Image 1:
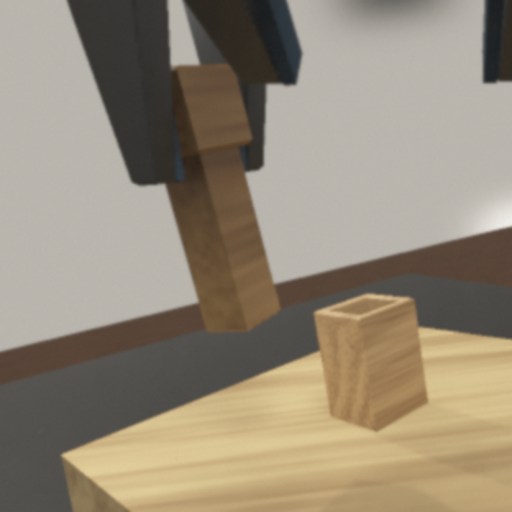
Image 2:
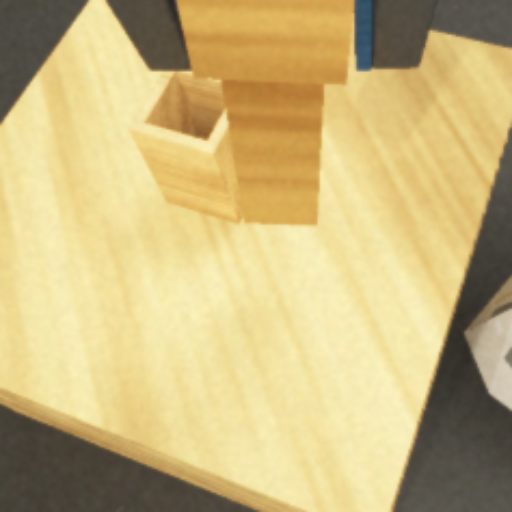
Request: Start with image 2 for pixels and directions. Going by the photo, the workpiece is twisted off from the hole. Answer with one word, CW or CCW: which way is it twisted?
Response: CCW
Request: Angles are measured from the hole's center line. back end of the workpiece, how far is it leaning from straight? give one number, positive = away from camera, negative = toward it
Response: -3°
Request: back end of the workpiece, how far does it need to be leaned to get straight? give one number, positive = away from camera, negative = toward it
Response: +3°
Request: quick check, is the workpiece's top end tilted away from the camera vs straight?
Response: no
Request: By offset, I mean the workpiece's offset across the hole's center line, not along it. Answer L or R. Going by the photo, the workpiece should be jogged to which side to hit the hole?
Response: L
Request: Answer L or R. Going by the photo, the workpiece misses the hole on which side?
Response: R
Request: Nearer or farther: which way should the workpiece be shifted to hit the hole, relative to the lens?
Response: Farther
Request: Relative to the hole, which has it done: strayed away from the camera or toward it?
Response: toward
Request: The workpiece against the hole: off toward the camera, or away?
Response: toward the camera
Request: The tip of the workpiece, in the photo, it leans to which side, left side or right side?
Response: left
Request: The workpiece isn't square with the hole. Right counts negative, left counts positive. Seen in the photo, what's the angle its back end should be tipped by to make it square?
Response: 5°
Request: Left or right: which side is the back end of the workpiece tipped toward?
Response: Right
